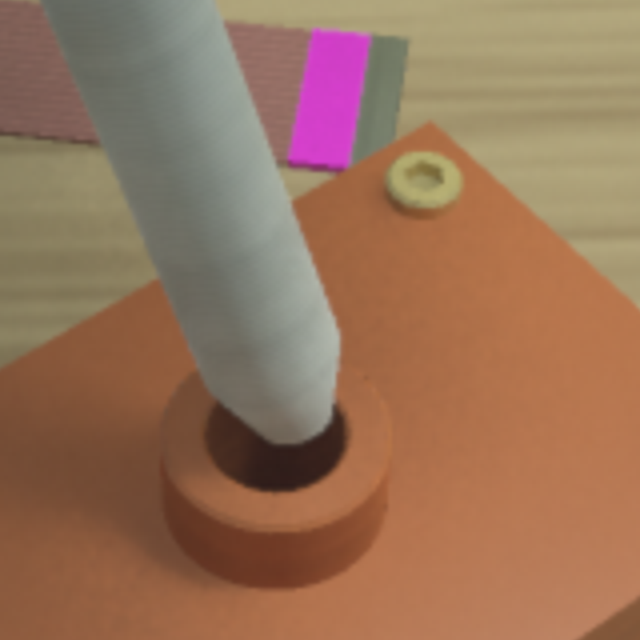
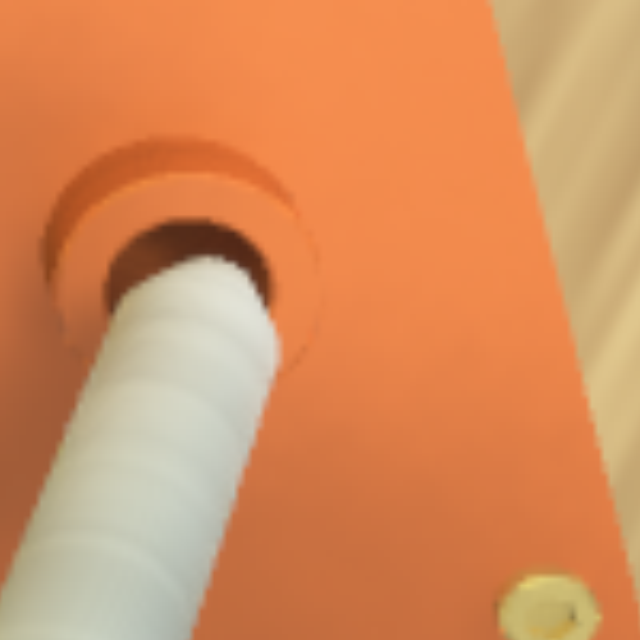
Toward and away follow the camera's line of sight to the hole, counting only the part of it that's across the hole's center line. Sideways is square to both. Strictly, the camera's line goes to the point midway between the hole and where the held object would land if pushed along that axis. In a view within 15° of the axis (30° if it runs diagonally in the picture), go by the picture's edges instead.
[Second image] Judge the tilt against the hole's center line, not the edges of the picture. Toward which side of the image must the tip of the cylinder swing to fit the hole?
Left
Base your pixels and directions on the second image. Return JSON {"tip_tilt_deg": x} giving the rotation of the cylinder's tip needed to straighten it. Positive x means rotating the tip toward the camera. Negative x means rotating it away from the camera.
{"tip_tilt_deg": -5}
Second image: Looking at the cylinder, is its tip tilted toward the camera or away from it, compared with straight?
toward
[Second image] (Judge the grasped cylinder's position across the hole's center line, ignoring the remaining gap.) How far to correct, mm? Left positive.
1.3 mm
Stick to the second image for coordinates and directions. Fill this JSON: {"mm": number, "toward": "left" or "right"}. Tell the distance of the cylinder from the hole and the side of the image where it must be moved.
{"mm": 1.3, "toward": "left"}
